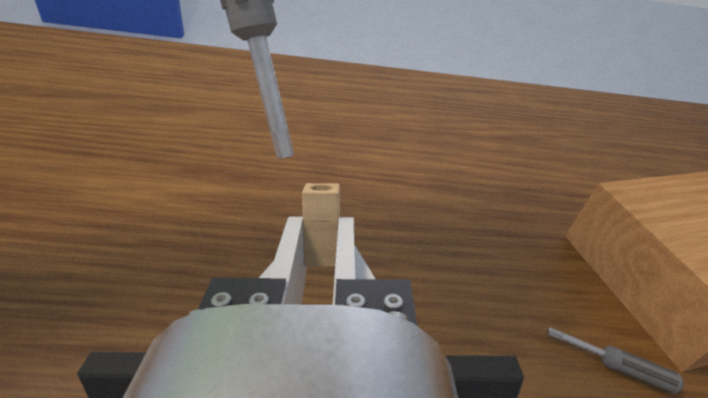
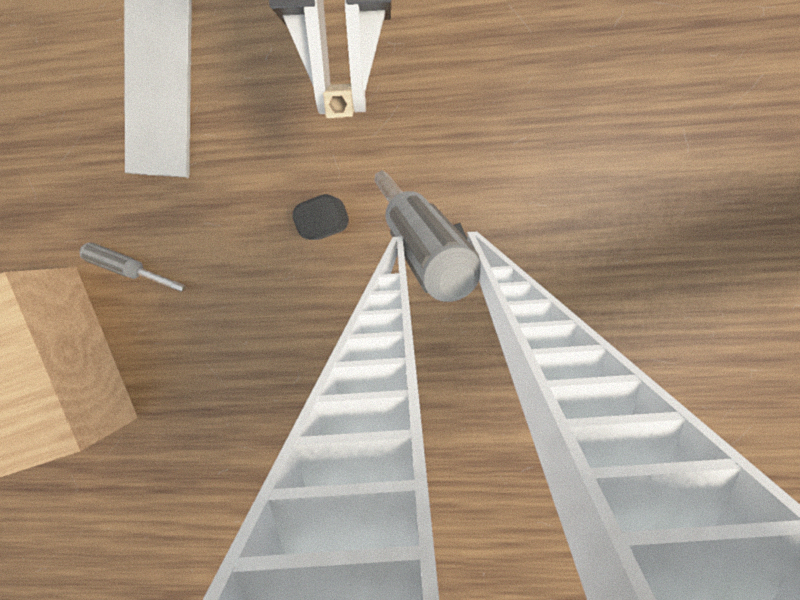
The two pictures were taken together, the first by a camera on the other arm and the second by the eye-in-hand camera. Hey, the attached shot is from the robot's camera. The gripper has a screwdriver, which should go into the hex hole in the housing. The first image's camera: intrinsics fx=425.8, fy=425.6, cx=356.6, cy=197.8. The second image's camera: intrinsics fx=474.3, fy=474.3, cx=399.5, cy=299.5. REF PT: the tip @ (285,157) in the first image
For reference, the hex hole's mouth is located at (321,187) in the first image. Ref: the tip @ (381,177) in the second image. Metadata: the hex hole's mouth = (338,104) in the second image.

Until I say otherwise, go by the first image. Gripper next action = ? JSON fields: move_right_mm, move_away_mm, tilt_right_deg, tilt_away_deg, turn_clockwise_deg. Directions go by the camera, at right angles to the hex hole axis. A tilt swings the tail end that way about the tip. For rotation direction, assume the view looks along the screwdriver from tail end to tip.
{"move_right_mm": 11.3, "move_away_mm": -30.1, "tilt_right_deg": 12, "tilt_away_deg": -2, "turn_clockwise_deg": 21}
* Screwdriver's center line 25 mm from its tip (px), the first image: (268,86)
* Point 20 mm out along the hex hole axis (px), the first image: (320,119)
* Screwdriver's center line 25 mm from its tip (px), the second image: (394,196)
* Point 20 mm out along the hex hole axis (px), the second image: (333,113)
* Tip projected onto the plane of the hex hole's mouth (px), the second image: (381,175)
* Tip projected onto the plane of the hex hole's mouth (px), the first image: (286,165)
